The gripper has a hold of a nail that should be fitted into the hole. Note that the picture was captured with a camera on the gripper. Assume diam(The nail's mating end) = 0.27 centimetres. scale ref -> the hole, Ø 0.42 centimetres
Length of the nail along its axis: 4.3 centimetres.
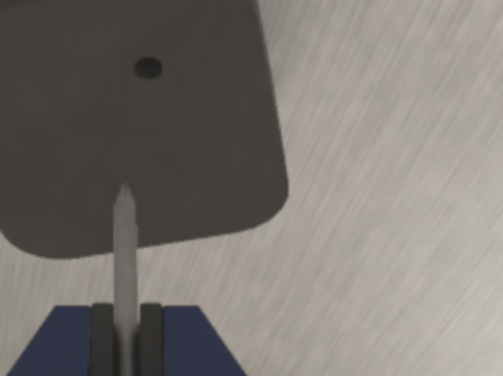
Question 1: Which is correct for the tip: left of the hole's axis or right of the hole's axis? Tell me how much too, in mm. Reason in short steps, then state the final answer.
Tip at (124, 182), hole at (148, 69)
Gap along the axis ≈ 25.0 mm
Pushed straight in, it lands at (125, 54)
Its miss has a component of 22.8 px left
Scale that way ≈ 6.9 px/mm
Offset = 22.8 / 6.9 = 3.3 mm
Answer: 3.3 mm left
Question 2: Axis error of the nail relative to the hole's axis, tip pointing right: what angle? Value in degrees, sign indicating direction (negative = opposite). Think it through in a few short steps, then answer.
Tip at (124, 182)
20 mm back along its center line: (126, 311)
If it were straight, that would be at (124, 313)
The difference has a component of 1.4 px right
At about 8.93 px/mm, that's 1.4 / 8.93 = 0.2 mm
Its back end leans asin(0.2 / 20) = 1° that way, so its tip points left
Answer: -1
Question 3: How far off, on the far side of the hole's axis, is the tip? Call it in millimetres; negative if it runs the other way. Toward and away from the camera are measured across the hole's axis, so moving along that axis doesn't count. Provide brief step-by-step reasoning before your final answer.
Tip at (124, 182), hole at (148, 69)
Gap along the axis ≈ 25.0 mm
Pushed straight in, it lands at (125, 54)
Its miss has a component of 15.4 px toward the camera
Scale that way ≈ 5.32 px/mm
Offset = 15.4 / 5.32 = 2.9 mm
Answer: -2.9
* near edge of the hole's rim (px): (148, 58)
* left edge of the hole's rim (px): (133, 69)
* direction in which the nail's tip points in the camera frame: [-0.01, -0.73, 0.68]
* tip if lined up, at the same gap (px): (151, 197)
